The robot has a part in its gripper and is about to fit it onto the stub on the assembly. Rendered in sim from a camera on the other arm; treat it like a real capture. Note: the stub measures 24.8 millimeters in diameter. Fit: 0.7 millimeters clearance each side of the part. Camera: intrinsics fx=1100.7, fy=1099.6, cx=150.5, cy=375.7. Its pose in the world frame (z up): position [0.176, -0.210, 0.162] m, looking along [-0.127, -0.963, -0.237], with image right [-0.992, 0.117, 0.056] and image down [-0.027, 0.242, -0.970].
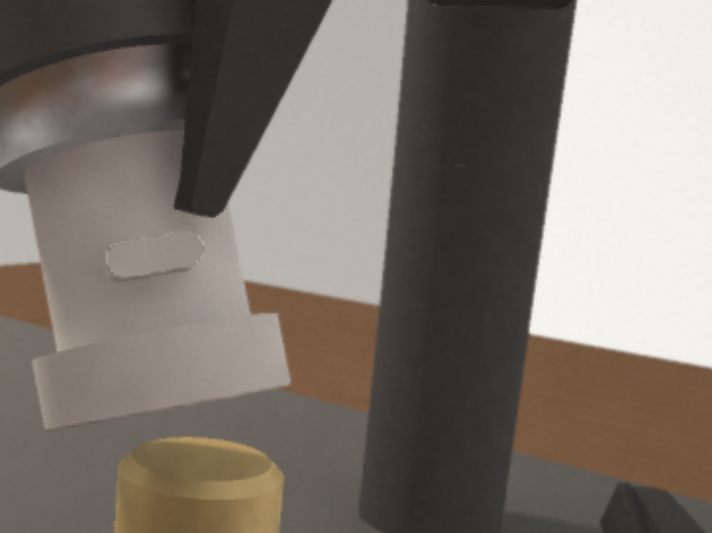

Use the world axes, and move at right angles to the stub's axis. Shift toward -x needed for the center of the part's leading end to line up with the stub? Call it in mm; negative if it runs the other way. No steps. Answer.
6
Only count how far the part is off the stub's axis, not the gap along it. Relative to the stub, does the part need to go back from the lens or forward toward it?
Back from the lens, 6 mm.
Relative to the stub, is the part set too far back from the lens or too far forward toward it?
Too far forward toward the lens, 6 mm.
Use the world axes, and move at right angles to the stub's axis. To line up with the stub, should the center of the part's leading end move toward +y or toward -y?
-y
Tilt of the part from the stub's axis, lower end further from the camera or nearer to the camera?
nearer
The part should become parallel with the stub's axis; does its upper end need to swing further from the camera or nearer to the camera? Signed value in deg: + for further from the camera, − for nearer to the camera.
-14
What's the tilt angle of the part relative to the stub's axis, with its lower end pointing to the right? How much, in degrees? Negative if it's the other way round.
15
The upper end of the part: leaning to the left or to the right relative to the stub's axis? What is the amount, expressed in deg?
15 degrees left
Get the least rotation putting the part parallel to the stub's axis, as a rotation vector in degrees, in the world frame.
[-16, -12, 0]
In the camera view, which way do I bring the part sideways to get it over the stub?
To the right
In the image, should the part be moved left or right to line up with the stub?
Right
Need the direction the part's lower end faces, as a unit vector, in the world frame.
[-0.21, 0.28, -0.94]
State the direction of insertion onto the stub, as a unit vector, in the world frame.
[0.00, 0.00, -1.00]
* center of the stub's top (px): (201, 458)
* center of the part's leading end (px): (168, 407)
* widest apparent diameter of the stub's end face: 139 px
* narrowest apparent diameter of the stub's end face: 43 px
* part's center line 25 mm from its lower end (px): (135, 235)
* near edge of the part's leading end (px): (156, 411)
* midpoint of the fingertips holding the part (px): (90, 196)
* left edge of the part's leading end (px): (46, 430)
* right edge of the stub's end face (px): (271, 462)
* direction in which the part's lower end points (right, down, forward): [0.19, 0.98, -0.02]
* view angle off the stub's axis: 72 degrees
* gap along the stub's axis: 9 mm
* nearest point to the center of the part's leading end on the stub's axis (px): (205, 400)
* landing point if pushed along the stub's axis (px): (164, 467)
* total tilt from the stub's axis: 20 degrees
